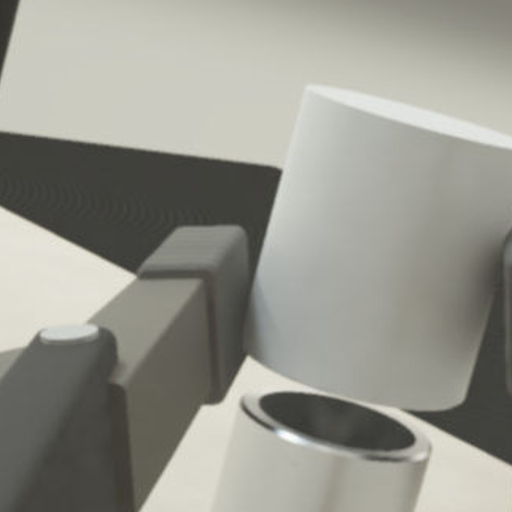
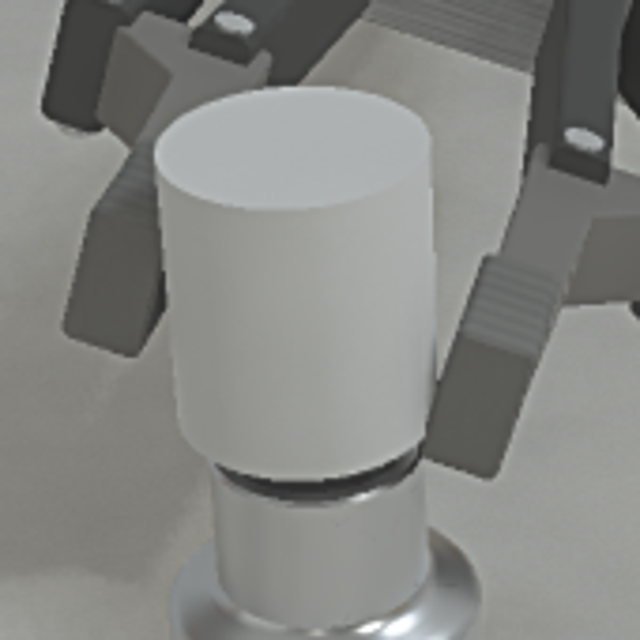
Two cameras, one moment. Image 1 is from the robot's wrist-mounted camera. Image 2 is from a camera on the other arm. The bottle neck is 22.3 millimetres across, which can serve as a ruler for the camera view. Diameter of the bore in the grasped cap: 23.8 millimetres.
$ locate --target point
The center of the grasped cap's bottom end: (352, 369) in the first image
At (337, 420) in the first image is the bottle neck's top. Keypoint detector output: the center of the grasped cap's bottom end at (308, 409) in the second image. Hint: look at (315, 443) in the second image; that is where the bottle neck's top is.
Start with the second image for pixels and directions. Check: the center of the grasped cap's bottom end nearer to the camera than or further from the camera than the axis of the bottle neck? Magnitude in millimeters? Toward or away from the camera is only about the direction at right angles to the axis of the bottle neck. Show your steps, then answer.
The second image: bottom at (308, 409), bottle neck at (315, 443)
The first image: bottom at (352, 369), bottle neck at (337, 420)
Let g be the gap along the axis, d the offset away from the second image's camera, and s the offset to the right in the second image
s ≈ -0.6 mm
In the second image it looks 3.4 mm out along the axis: 0.84 g + 0.54 d = 3.4
In the first image it looks 6.0 mm out along the axis: 0.96 g - 0.27 d - 0.06 s = 6.0
Solving: g = 5.6 mm, d = -2.3 mm
Answer: 2.3 mm nearer
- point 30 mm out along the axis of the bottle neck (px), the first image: (408, 165)
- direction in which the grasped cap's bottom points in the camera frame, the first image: [-0.27, 0.96, 0.12]
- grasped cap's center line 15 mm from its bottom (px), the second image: (300, 280)
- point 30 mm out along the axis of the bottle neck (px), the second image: (300, 183)
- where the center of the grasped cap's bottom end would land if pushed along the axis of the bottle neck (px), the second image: (310, 455)
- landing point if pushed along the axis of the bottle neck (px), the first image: (339, 414)
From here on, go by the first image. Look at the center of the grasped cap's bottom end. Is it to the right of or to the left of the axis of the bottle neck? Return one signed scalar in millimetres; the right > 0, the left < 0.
0.1
